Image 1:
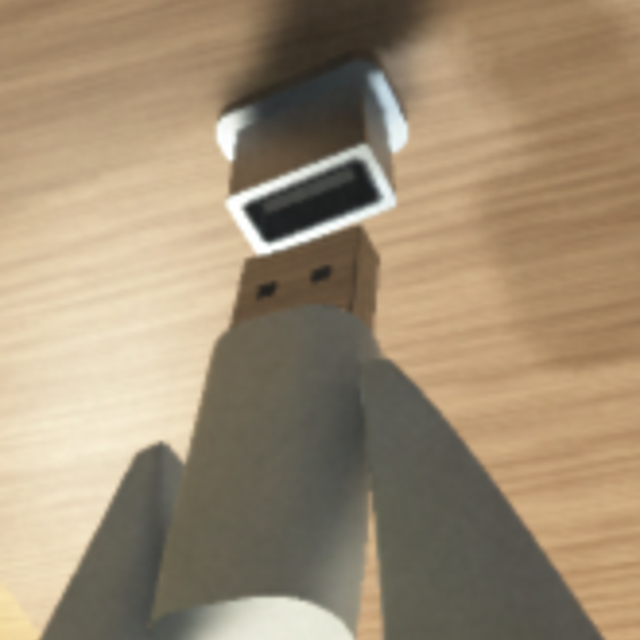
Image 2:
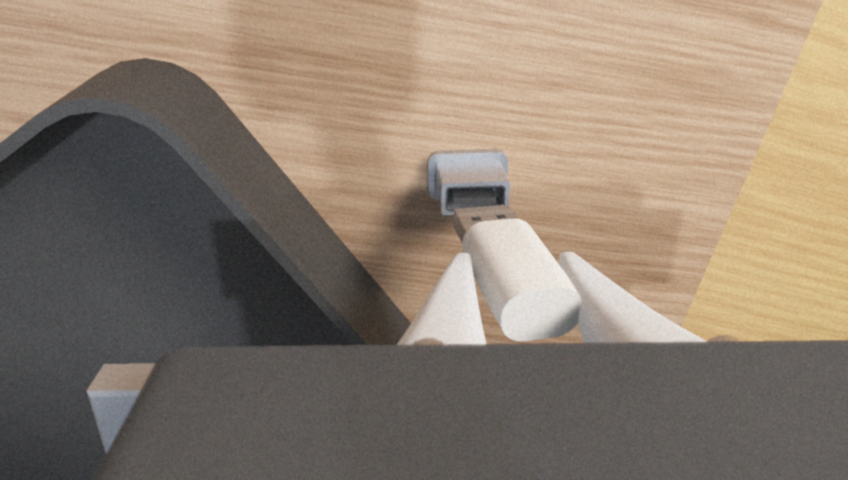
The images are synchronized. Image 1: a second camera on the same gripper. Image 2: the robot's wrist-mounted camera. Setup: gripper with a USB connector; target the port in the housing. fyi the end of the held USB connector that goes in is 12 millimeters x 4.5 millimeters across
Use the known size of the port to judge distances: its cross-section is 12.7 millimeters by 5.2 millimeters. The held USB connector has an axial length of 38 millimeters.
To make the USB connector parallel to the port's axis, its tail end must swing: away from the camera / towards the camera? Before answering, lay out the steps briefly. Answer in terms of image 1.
Leading end at [311, 257]
30 mm back along its center line: [268, 533]
If it were straight, that would be at [310, 521]
The difference has a component of 14.7 px away from the camera
At about 8.91 px/mm, that's 14.7 / 8.91 = 1.6 mm
Its tail end leans asin(1.6 / 30) = 3° that way, so its leading end points towards the camera
Answer: towards
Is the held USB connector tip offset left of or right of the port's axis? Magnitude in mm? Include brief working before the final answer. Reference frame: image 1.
Leading end at [311, 257], port at [311, 202]
Gap along the axis ≈ 9.0 mm
Pushed straight in, it lands at [312, 201]
Its miss has a component of 0.3 px right
Scale that way ≈ 10.13 px/mm
Offset = 0.3 / 10.13 = 0.0 mm
Answer: 0.0 mm
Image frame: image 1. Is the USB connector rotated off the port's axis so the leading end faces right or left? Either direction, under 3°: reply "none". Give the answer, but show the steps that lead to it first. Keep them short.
Leading end at [311, 257]
30 mm back along its center line: [268, 533]
If it were straight, that would be at [310, 521]
The difference has a component of 42.5 px left
At about 14.17 px/mm, that's 42.5 / 14.17 = 3.0 mm
Its tail end leans asin(3.0 / 30) = 6° that way, so its leading end points right
Answer: right
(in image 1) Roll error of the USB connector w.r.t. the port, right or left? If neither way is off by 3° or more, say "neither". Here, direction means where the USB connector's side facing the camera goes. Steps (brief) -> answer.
Across its leading end, its midline runs from [254, 275] to [371, 239]
Matched to the port, that would run from [254, 275] to [371, 239]
So it's rolled about 0°
Answer: neither
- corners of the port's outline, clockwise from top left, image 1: [242, 205], [360, 158], [381, 199], [266, 244]
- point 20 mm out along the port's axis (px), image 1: [310, 339]
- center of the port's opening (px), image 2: [475, 198]
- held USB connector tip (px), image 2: [481, 216]
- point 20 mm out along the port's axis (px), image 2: [489, 239]
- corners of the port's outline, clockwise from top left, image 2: [447, 188], [504, 186], [503, 207], [447, 209]
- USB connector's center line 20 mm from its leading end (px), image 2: [508, 261]
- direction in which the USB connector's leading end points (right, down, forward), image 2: [-0.18, -0.45, 0.87]
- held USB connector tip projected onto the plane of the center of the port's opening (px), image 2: [475, 198]
